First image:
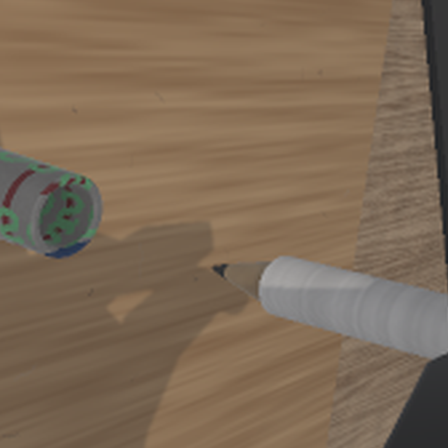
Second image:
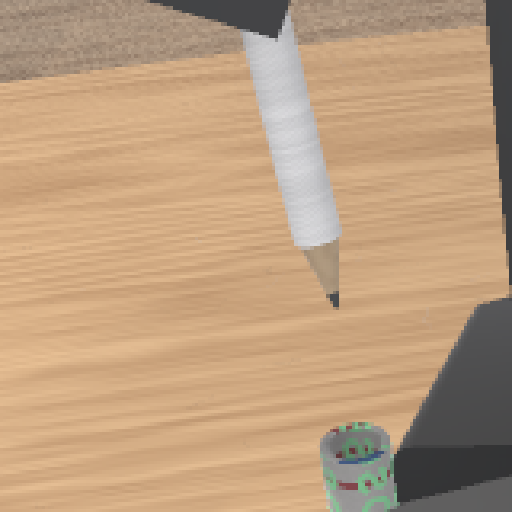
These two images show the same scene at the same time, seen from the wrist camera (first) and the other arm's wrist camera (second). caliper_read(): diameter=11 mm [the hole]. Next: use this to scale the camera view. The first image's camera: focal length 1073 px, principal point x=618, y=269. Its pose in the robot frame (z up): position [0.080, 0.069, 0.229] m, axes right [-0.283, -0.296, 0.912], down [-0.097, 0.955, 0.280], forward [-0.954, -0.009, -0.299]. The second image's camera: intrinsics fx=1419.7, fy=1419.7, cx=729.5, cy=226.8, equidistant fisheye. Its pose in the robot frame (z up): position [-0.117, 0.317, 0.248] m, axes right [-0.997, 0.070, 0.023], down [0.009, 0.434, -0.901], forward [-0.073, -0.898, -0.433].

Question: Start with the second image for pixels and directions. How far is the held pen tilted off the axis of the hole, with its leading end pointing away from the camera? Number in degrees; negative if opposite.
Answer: -7
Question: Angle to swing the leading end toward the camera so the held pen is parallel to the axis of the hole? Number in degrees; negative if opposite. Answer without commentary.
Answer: -7
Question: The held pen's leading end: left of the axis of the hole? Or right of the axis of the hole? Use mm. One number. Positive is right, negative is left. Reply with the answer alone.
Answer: -0.1
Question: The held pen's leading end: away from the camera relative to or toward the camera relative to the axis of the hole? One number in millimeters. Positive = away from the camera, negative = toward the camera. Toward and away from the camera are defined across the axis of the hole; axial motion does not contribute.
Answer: 0.0
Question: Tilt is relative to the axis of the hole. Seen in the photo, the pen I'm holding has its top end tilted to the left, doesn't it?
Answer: Yes
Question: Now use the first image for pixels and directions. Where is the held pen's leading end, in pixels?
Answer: x=214, y=268
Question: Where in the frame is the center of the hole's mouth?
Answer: x=69, y=217
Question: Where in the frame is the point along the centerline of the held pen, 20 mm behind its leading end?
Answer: x=309, y=292
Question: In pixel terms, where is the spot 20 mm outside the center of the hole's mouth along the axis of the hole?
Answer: x=164, y=250
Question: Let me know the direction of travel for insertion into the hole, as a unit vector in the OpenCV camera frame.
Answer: [-0.91, -0.28, 0.30]
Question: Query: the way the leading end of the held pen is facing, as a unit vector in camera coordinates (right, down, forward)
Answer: [-0.88, -0.18, 0.45]
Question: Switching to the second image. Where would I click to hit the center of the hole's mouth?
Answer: x=354, y=441
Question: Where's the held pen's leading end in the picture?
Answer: x=337, y=308
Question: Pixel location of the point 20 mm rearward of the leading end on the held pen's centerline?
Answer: x=311, y=209
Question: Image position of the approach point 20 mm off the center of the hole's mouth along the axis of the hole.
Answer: x=343, y=354
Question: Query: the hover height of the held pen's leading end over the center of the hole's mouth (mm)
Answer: 30.1
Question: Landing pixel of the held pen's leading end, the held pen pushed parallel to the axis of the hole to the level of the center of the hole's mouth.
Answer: x=354, y=441
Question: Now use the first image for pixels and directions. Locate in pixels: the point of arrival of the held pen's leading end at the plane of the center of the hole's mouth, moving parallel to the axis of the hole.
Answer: x=69, y=217
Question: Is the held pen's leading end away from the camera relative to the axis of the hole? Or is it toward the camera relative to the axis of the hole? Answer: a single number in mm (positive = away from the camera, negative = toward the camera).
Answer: -0.1
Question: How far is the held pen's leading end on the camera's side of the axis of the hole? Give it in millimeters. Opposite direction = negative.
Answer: 0.1
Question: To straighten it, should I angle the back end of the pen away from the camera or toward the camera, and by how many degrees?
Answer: Away from the camera, 10 degrees
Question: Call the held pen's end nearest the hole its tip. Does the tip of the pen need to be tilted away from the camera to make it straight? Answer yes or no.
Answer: no
